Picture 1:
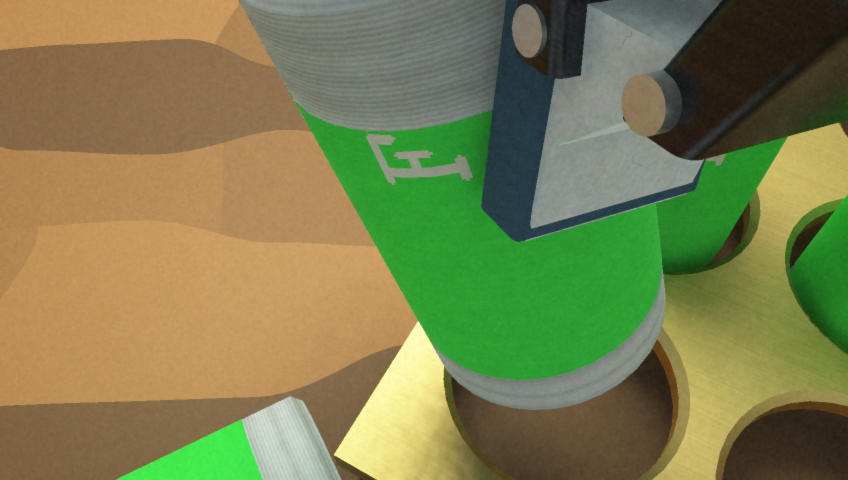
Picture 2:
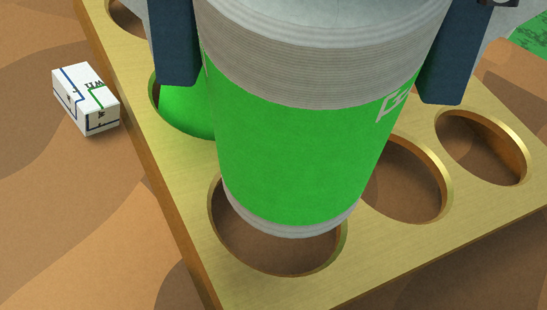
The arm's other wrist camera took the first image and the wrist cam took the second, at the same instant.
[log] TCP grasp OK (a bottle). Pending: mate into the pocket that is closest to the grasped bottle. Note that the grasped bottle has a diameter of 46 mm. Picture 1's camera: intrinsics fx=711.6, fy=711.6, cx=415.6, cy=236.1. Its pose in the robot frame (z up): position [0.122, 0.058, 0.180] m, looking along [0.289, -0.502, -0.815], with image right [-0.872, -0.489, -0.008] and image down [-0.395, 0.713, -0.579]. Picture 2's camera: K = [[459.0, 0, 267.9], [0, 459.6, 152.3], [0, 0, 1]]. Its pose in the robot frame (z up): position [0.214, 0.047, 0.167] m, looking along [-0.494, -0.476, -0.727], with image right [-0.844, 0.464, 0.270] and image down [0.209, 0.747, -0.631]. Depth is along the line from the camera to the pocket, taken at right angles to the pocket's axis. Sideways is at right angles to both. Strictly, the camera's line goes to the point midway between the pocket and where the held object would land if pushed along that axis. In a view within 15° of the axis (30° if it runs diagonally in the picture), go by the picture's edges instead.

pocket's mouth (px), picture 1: (565, 377)
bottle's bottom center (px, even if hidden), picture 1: (543, 308)
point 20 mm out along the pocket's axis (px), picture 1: (580, 337)
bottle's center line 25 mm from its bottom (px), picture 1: (517, 227)
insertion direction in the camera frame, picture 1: [0.01, 0.58, 0.82]
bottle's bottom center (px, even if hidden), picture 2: (292, 172)
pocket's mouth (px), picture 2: (279, 208)
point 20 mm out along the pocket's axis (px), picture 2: (295, 178)
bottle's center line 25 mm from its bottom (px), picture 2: (297, 132)
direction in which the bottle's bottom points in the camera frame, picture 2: [-0.02, 0.49, 0.87]
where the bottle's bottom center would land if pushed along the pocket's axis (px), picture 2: (266, 223)
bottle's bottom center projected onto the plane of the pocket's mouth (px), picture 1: (525, 375)

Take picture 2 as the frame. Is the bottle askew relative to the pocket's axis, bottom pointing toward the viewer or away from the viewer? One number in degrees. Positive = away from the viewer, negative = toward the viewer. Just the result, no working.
+17

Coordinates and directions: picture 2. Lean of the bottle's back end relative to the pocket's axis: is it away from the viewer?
no

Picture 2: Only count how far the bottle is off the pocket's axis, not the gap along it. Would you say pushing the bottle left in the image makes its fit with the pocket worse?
Yes

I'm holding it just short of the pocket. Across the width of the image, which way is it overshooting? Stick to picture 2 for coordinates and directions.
To the left.
